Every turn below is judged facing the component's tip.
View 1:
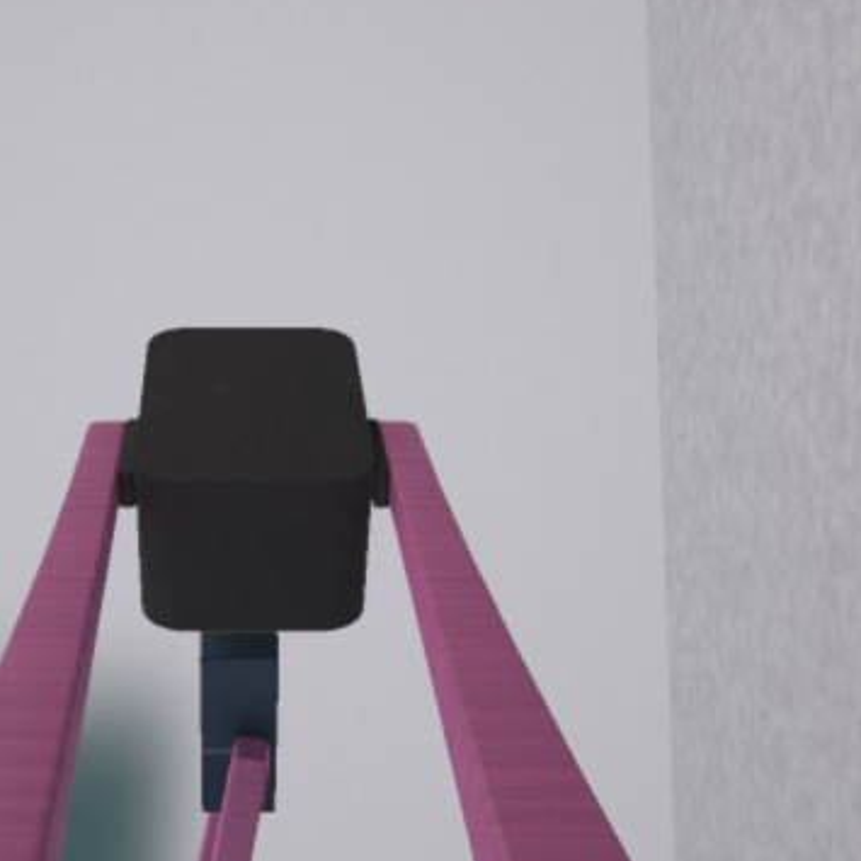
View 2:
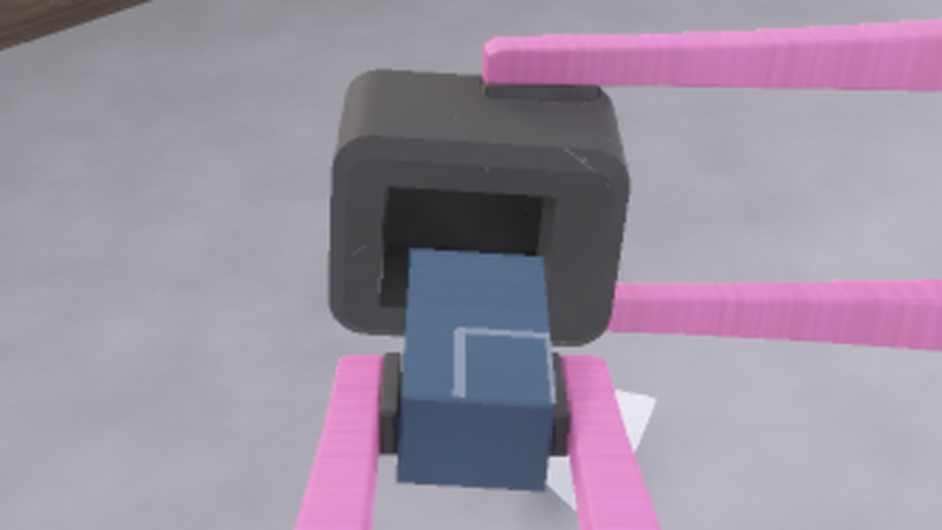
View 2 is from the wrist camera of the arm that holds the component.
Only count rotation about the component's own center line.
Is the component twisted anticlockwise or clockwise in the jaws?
Anticlockwise
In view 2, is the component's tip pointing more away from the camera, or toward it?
Away
